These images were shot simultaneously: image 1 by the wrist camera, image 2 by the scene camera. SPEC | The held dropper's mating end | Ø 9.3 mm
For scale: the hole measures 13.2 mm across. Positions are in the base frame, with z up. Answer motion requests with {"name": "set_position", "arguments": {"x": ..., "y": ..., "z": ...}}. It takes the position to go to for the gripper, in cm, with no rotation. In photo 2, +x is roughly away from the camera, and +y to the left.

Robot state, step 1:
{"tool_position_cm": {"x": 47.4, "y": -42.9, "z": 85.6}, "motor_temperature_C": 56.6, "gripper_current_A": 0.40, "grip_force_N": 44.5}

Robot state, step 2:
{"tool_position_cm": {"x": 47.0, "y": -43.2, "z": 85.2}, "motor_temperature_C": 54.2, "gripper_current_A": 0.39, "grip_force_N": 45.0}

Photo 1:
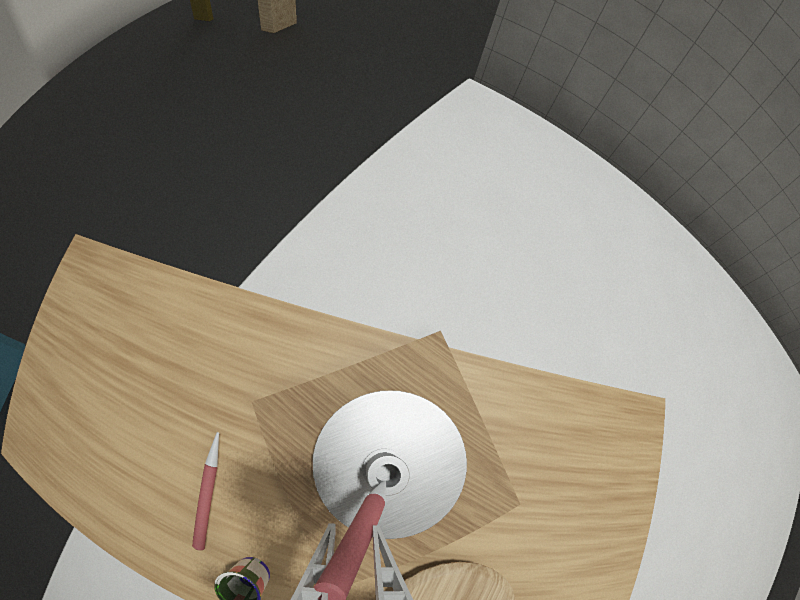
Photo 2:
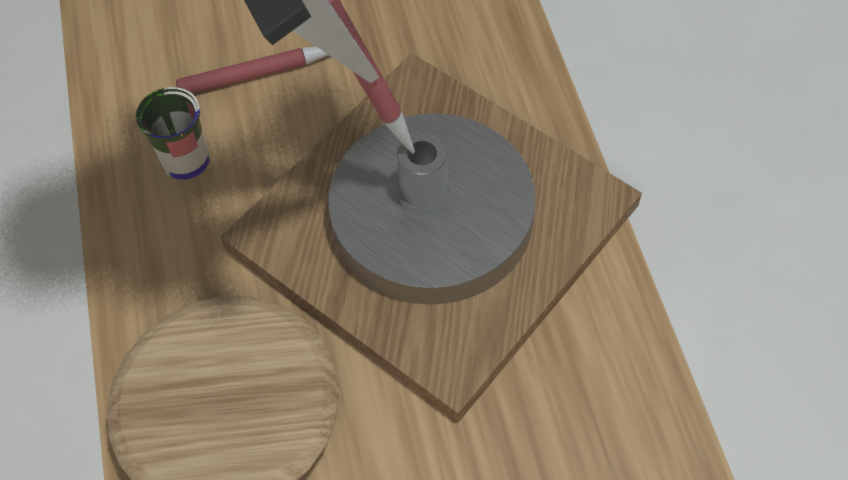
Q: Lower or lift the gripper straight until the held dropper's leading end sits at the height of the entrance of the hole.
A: {"name": "set_position", "arguments": {"x": 47.0, "y": -43.2, "z": 85.2}}

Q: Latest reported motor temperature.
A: 54.2 C
